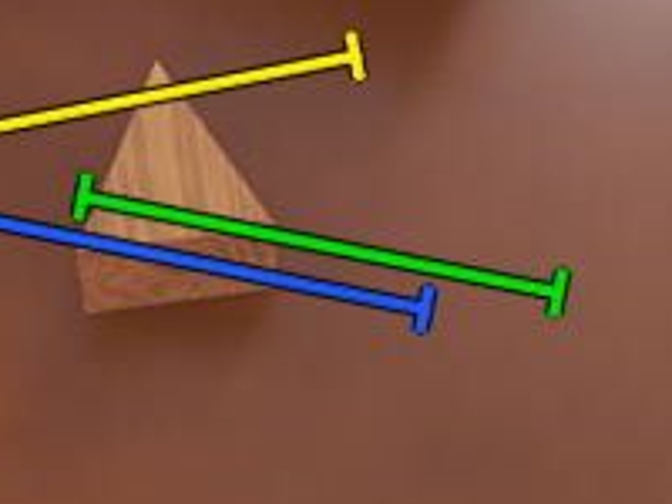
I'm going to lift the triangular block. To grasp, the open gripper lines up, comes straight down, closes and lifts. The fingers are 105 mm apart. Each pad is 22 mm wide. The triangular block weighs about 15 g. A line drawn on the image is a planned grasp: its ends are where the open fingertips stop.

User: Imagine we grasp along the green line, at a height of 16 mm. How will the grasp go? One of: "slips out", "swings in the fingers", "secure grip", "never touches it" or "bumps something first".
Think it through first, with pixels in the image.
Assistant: Open fingertips: (82, 197) and (558, 292)
Way in: clear.
The fingers overlap it by 11 mm from their tips.
Width at the pads: 37 mm
Once gripped, the pads press on it head-on.
Weight: about 15 g
Center of mass: (172, 209), 5 mm horizontally from the middle of where it's gripped
The pads can hold that.
Answer: secure grip
